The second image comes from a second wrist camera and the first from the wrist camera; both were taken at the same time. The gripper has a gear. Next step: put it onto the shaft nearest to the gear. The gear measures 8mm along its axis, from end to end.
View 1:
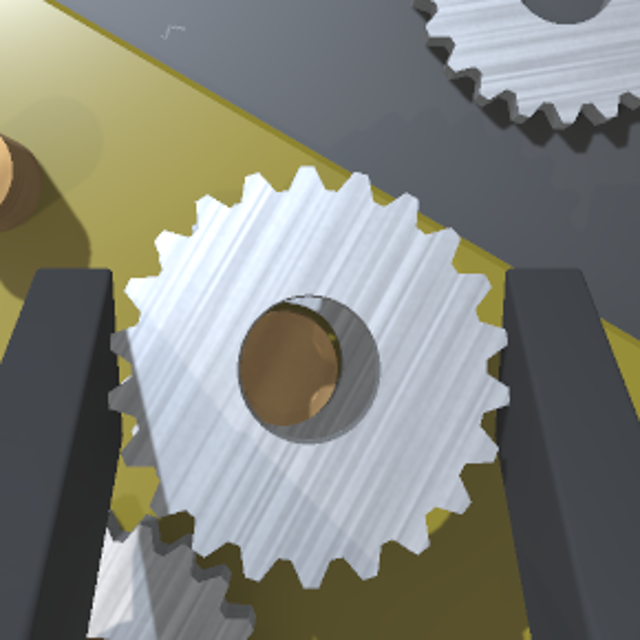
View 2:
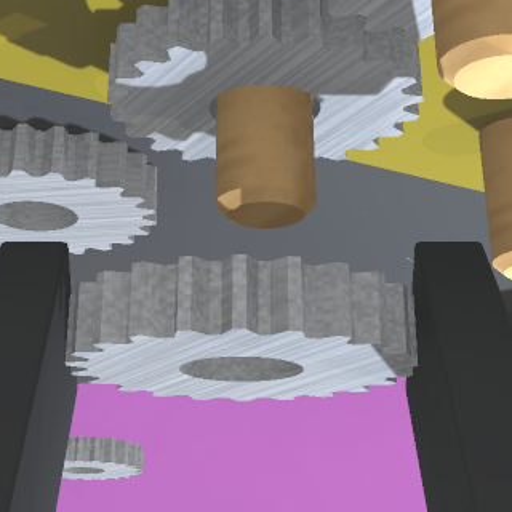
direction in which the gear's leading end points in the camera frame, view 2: [0.01, -0.87, 0.49]
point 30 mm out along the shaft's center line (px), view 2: (267, 462)
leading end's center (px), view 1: (308, 367)
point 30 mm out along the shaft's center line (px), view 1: (277, 386)
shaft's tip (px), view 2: (265, 215)
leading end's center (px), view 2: (241, 302)
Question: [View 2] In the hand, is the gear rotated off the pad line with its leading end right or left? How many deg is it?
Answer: 0 deg
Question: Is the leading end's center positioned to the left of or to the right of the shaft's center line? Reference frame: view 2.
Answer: left
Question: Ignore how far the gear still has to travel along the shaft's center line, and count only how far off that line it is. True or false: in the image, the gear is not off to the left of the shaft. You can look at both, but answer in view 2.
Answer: False
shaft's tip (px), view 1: (282, 369)
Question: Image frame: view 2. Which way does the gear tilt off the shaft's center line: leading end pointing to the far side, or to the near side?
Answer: near side
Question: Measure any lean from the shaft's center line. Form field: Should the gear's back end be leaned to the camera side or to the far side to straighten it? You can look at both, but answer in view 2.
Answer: The back end should be leaned 2° to the camera side.
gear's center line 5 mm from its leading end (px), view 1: (308, 368)
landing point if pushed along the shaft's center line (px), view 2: (242, 217)
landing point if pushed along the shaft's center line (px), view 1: (308, 362)
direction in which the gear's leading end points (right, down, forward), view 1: [-0.01, 0.27, 0.96]
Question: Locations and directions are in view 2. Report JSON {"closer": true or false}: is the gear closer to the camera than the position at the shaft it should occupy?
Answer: {"closer": false}
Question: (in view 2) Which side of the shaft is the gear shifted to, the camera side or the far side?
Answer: The far side, 0.8 mm.
